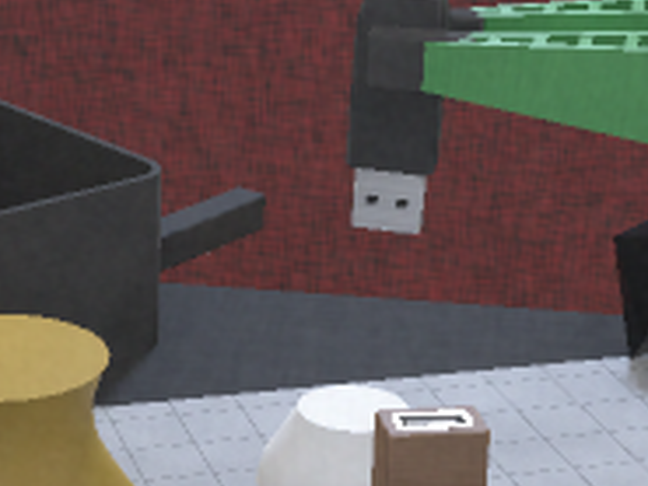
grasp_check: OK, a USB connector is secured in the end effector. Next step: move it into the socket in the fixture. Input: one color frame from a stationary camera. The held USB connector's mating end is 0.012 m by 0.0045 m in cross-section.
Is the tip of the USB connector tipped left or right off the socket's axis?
Left
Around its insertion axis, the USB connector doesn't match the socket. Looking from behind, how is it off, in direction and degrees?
Clockwise by 21°
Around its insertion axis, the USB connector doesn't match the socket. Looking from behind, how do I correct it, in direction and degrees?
Counter-clockwise by 21°
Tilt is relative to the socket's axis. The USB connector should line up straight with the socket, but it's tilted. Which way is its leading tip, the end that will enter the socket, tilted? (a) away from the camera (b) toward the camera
a
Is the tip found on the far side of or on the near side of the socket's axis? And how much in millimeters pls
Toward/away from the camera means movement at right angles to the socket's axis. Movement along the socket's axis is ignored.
Near side, 5.3 mm
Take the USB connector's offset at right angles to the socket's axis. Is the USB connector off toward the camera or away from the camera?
toward the camera
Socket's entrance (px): (432,420)
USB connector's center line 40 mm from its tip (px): (404,12)
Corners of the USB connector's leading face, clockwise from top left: (355,216), (421,224), (418,235), (350,226)
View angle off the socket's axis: 65°
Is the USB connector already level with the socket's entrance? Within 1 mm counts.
No
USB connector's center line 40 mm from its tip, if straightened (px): (398,4)
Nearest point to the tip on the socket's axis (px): (446,218)
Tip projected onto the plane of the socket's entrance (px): (375,428)
